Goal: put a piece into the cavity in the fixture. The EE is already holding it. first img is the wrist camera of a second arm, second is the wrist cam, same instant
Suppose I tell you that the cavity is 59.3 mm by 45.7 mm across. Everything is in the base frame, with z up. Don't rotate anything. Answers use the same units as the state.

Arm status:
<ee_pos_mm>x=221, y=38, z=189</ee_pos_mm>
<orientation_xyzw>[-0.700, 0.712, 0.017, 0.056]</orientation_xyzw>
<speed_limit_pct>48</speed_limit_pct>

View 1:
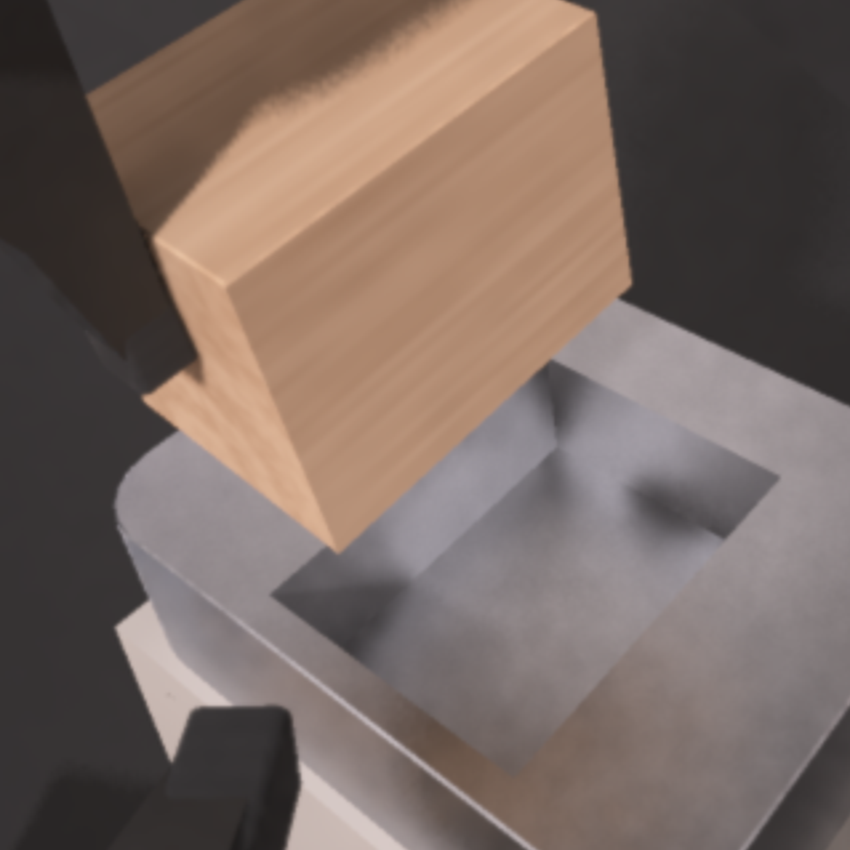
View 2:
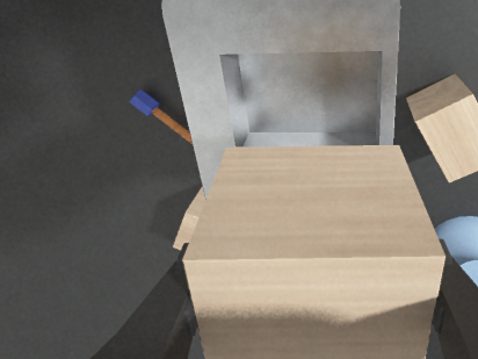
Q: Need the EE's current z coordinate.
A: 189 mm
